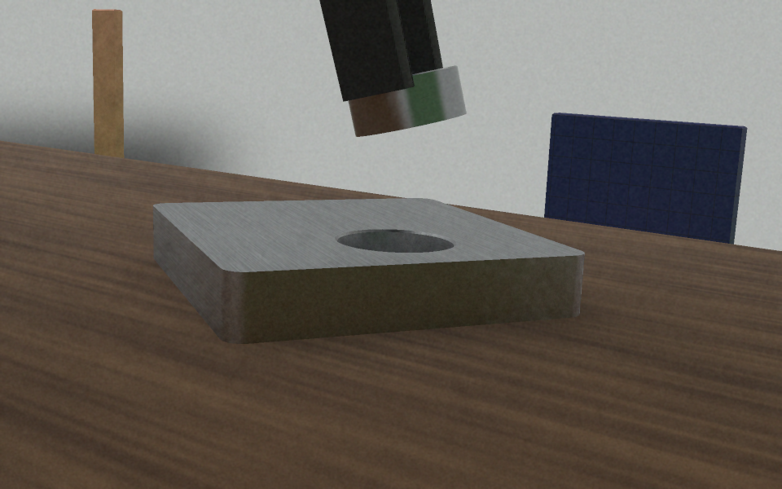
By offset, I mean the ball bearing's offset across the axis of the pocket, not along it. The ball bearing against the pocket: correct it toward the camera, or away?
toward the camera

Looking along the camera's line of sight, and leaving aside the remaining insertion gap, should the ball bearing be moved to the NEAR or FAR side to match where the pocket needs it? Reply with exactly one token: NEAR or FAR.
NEAR

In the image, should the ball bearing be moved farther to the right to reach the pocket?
No

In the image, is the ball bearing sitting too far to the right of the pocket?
Yes

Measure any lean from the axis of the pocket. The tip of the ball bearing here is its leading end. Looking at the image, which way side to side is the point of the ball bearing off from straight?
Right

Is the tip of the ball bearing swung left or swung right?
It's swung right.

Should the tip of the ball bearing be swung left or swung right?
It should be swung left.
